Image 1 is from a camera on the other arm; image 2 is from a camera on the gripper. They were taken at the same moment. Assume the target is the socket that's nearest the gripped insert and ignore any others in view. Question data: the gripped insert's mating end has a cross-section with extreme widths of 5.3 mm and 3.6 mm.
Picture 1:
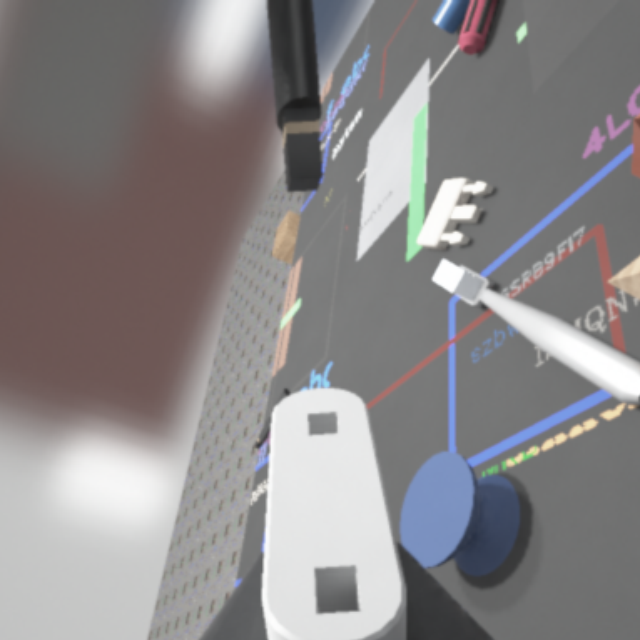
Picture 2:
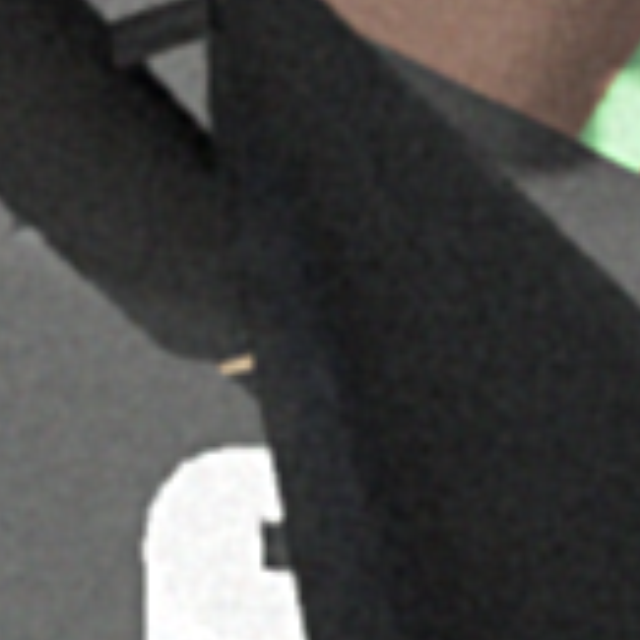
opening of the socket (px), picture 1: (323, 423)
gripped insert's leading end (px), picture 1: (304, 185)
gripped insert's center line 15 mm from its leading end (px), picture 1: (292, 46)
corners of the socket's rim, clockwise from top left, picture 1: (307, 413), (336, 411), (339, 433), (308, 435)
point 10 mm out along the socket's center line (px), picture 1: (317, 353)
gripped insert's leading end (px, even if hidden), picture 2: (299, 361)
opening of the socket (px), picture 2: (302, 541)
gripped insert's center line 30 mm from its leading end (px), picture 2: (54, 118)
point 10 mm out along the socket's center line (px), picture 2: (311, 488)
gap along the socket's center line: 29.8 mm
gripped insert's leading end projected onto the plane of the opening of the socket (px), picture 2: (274, 541)
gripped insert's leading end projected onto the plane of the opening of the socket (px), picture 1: (322, 416)
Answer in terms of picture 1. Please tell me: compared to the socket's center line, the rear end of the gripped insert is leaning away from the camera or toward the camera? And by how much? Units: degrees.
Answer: away, 24.8 degrees
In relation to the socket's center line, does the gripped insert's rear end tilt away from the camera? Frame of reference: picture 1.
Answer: yes
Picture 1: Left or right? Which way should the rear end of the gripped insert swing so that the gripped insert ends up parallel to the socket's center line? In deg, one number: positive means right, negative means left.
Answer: 0.4
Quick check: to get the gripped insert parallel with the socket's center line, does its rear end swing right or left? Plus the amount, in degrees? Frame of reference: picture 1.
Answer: right, 0.4 degrees
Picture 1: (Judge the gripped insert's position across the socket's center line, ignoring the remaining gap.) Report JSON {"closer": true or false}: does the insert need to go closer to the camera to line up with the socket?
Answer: {"closer": true}
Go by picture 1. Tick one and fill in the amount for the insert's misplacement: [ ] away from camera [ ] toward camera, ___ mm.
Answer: Away from camera, 1.8 mm
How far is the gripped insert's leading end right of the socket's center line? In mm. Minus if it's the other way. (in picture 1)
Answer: -0.1
